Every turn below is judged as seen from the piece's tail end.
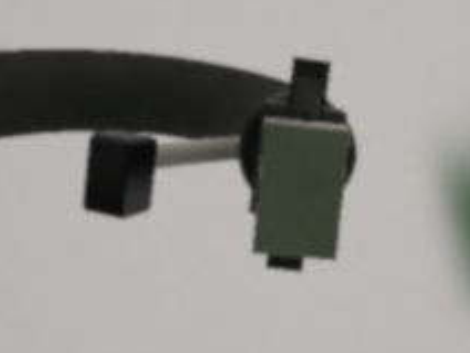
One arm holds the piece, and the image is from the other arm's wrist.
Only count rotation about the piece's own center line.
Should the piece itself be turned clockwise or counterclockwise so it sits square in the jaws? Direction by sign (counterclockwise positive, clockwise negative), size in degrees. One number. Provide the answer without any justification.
2
